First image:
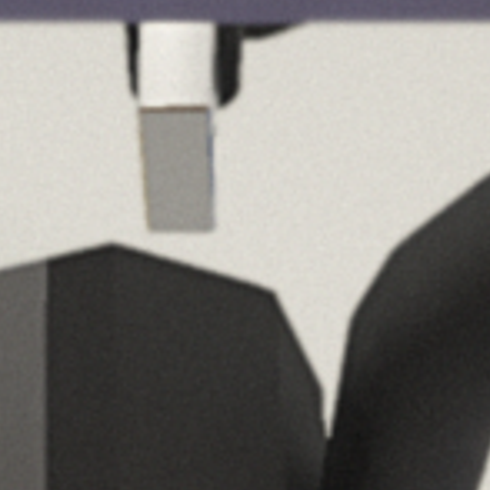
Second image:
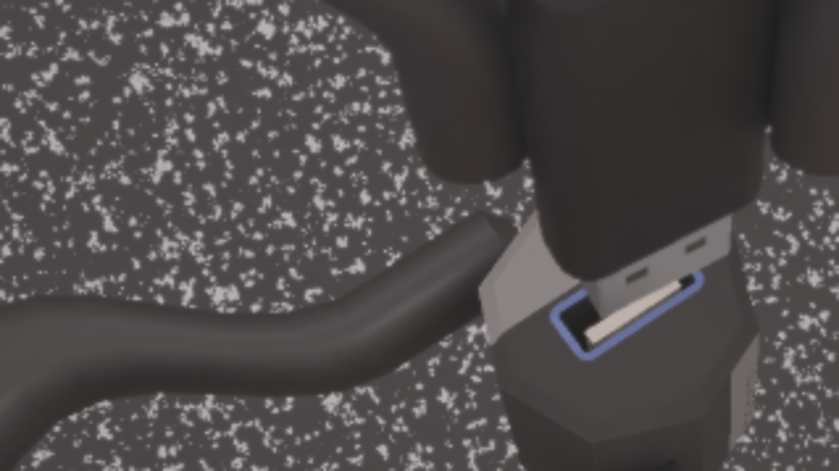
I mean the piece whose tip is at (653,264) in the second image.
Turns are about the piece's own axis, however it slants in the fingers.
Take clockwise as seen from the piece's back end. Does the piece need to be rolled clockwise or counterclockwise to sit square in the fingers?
clockwise
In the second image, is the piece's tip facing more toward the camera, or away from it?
away
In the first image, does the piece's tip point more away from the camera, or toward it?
toward
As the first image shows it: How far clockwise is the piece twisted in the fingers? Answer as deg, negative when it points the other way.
+28
